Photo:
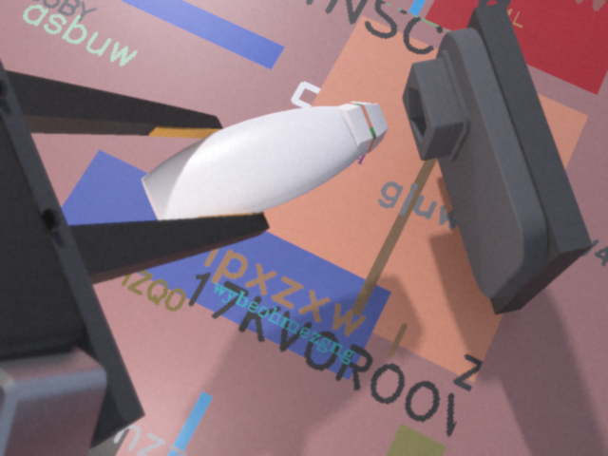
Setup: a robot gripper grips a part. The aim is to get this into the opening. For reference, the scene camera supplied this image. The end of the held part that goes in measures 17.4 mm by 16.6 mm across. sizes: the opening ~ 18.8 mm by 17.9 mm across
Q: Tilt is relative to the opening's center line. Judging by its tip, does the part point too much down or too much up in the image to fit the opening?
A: up
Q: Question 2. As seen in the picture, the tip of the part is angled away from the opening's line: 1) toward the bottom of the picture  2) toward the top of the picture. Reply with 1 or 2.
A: 2
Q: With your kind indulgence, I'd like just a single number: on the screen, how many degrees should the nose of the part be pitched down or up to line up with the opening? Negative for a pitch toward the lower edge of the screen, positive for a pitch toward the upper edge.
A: -8°
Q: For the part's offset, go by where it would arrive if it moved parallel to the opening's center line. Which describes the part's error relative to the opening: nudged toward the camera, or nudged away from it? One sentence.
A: It's nudged away from the camera.
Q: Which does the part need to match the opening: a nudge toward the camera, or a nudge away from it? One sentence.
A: It needs a nudge toward the camera.
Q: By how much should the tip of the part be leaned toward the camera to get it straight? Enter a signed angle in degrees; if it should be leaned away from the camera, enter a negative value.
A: 11°
